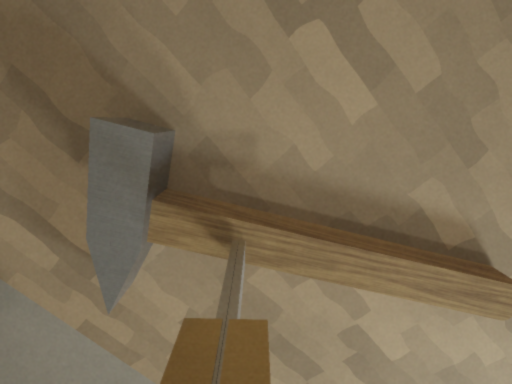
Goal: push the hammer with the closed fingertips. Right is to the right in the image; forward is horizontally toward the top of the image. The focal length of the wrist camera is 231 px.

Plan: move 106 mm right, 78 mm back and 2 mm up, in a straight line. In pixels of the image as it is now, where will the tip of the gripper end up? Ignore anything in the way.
[392, 349]

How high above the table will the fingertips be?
30 mm

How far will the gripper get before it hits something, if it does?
All the way
